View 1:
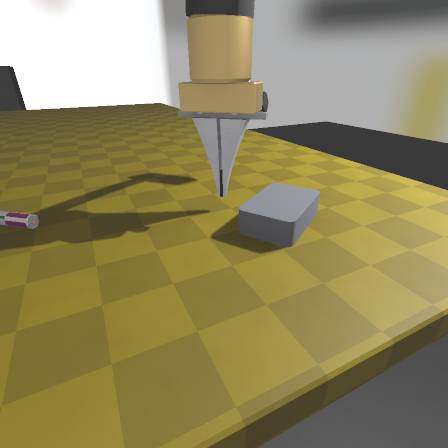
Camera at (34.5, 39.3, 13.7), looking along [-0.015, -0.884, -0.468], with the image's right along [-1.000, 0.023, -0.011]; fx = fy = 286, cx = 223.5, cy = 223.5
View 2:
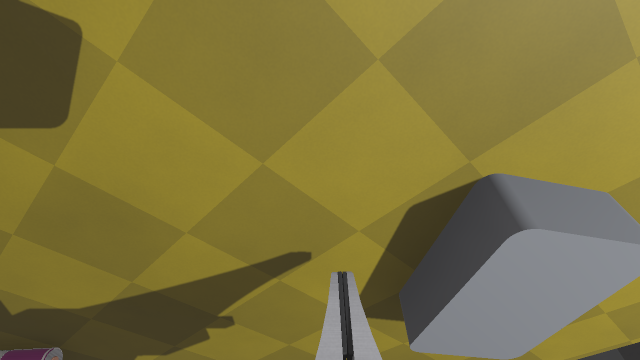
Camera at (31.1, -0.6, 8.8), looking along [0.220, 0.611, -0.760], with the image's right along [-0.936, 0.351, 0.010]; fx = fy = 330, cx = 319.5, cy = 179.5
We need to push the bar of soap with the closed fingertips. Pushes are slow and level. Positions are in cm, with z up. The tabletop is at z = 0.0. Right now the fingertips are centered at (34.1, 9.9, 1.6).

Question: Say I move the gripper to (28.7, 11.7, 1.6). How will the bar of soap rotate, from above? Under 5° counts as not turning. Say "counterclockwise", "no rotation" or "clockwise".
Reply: clockwise
